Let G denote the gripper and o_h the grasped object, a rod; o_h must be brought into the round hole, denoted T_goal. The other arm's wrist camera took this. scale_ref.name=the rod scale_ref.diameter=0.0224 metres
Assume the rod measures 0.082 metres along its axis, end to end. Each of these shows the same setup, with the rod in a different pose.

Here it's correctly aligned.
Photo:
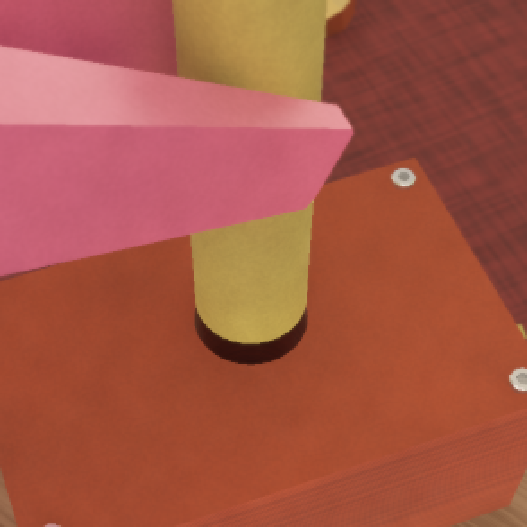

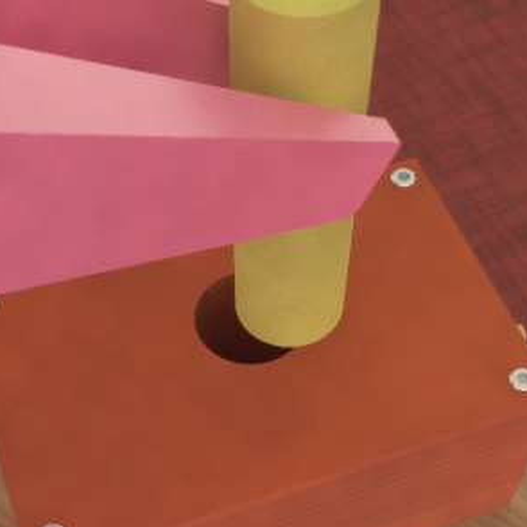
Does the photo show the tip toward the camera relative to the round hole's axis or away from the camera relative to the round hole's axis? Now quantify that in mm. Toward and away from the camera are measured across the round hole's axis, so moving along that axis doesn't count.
4 mm away

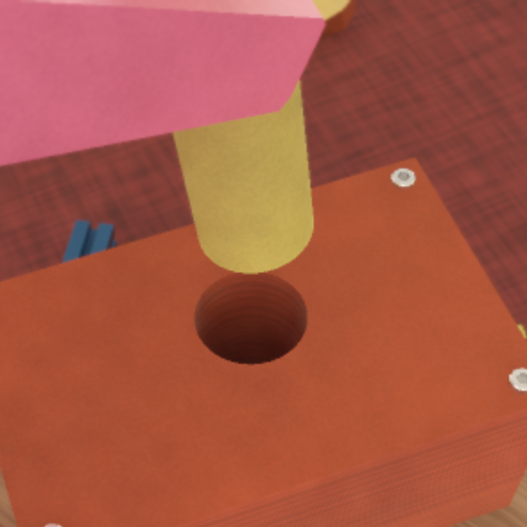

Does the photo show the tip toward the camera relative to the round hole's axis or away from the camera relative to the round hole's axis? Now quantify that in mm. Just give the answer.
6 mm away

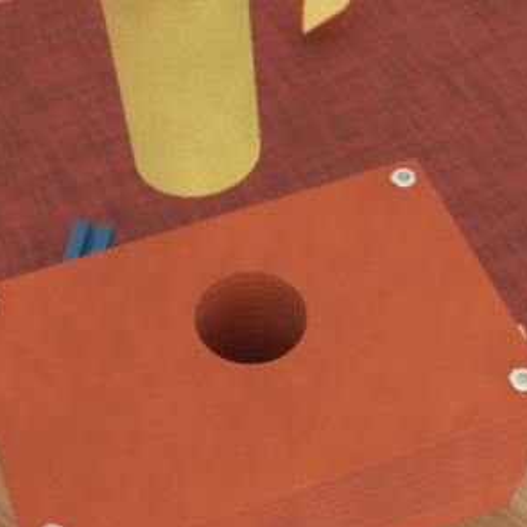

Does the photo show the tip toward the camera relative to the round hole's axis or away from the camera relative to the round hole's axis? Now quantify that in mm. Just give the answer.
7 mm away

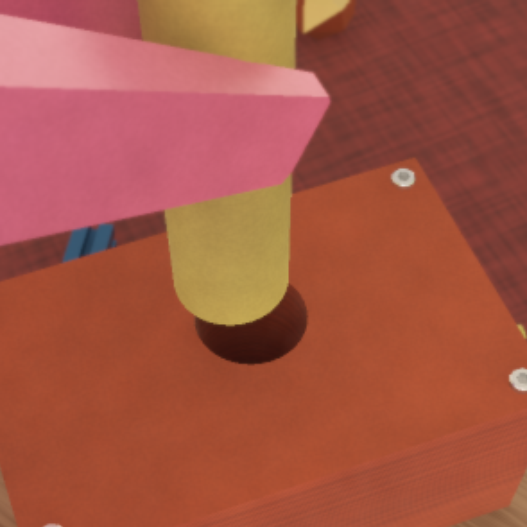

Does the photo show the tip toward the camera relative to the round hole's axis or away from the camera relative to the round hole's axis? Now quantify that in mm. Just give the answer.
1 mm toward
